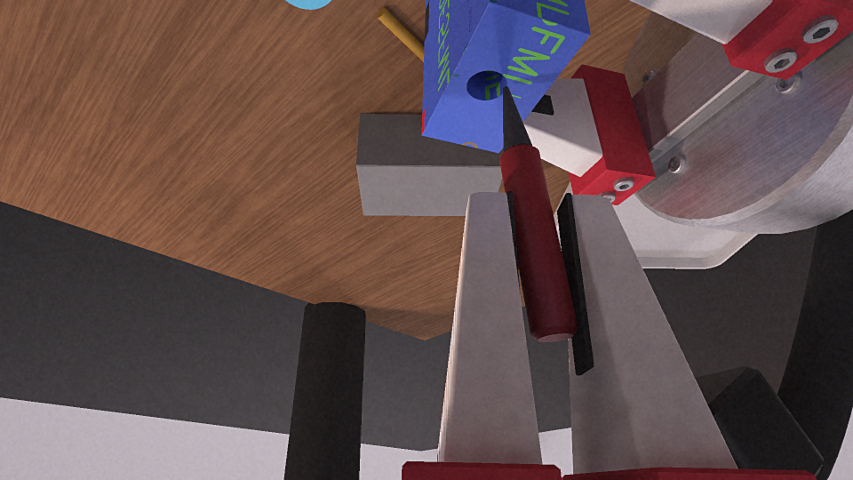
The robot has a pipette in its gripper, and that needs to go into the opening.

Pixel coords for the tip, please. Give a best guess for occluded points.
(505, 88)
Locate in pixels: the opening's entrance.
(486, 86)
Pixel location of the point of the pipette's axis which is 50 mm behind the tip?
(552, 322)
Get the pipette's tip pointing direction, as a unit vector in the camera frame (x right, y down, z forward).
[-0.09, -0.91, 0.42]
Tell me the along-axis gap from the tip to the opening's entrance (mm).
1.5 mm
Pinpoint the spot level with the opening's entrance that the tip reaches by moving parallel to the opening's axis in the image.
(505, 83)
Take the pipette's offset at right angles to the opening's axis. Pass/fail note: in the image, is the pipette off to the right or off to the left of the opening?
Off to the right
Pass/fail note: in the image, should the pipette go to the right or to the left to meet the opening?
To the left
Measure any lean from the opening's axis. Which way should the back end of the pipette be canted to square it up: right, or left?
It should be canted left.
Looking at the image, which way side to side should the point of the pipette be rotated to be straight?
Right
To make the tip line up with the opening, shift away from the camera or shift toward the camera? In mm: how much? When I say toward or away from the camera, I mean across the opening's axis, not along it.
Away, 0.3 mm
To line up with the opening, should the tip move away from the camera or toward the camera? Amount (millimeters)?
Away, 0.3 mm
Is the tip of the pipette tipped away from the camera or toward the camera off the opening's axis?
Toward
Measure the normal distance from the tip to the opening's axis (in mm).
3.9 mm
